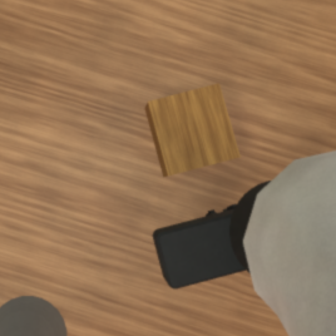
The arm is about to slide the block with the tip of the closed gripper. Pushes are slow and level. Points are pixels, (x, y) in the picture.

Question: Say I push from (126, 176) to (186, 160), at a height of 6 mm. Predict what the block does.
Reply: It slides, and turns counterclockwise by about 35° (seen from above).

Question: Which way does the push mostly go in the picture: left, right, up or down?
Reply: right
